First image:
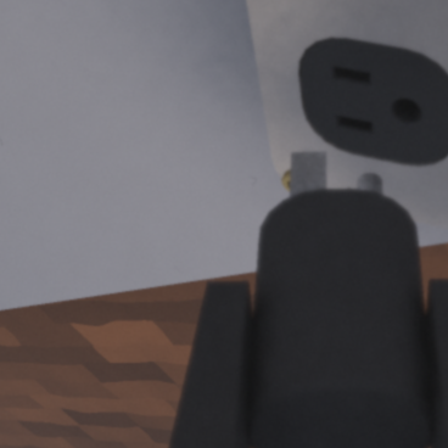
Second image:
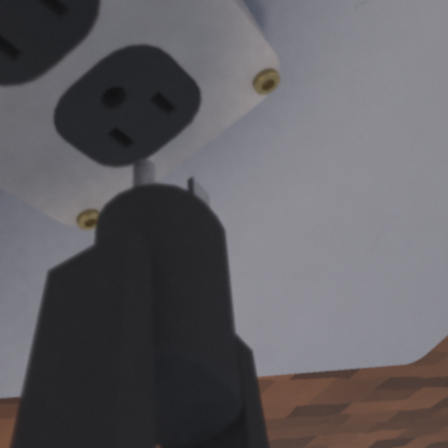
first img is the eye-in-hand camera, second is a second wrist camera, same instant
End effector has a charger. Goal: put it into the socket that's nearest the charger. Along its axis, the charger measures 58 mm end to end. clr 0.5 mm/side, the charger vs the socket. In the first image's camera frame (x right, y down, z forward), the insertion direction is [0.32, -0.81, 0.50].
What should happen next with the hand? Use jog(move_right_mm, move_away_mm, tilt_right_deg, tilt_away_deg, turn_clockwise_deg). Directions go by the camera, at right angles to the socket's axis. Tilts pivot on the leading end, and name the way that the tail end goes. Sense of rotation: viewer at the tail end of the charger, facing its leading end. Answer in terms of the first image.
jog(1.1, 0.6, -15, 15, -1)
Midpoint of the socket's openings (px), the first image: [377, 105]
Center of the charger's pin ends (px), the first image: [337, 181]
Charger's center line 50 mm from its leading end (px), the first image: [340, 392]
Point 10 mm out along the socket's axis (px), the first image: [362, 140]
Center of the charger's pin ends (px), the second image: [160, 185]
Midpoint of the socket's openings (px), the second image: [129, 110]
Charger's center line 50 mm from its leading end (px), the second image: [163, 365]
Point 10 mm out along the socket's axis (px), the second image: [143, 141]
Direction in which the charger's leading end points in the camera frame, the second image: [-0.01, -0.75, 0.66]
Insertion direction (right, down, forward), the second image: [-0.33, -0.81, 0.49]
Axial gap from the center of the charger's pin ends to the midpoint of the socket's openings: 22.1 mm
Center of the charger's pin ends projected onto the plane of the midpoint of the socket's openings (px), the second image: [128, 115]
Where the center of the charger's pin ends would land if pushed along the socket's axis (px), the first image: [373, 101]
